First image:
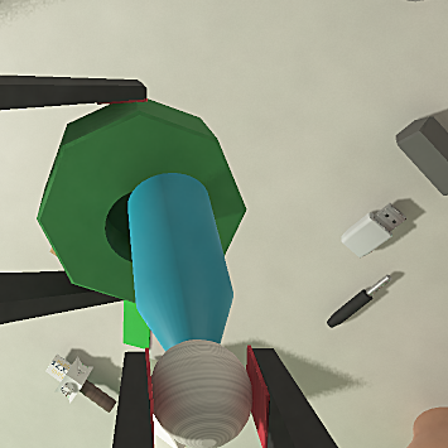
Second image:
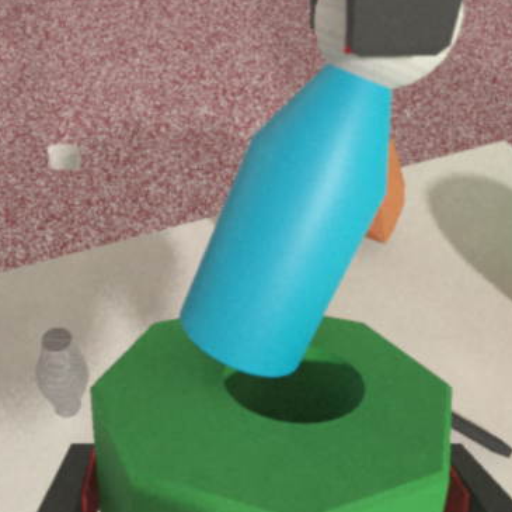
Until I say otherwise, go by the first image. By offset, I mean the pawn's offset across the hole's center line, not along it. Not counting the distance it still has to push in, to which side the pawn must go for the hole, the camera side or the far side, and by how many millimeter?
To the far side, 9.0 mm.

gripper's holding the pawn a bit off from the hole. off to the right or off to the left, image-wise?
to the right

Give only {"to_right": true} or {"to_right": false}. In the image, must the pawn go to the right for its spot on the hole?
{"to_right": false}

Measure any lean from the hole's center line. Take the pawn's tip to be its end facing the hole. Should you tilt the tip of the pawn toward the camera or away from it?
away

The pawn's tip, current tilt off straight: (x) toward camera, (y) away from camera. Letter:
x
